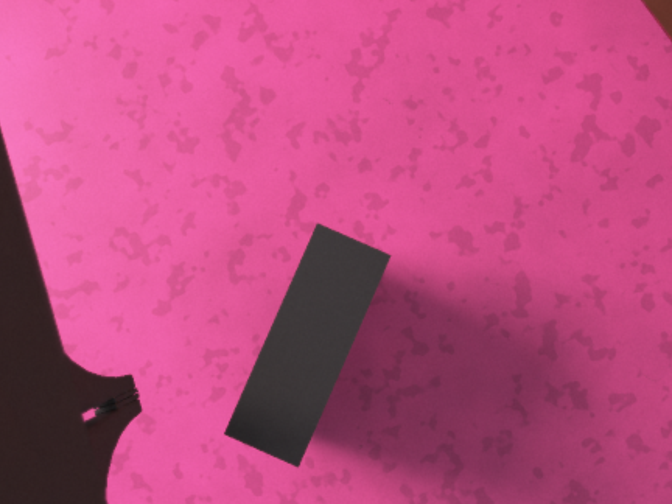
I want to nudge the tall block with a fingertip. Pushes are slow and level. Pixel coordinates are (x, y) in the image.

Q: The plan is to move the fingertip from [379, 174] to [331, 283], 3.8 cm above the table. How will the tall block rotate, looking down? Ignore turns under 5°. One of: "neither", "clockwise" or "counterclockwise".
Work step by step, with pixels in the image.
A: In the image, it goes mostly down.
The center of mass is at [306, 340].
The push's line passes through the center of mass.
Pushing down, through the center of mass, slides it with almost no turn.
Answer: neither
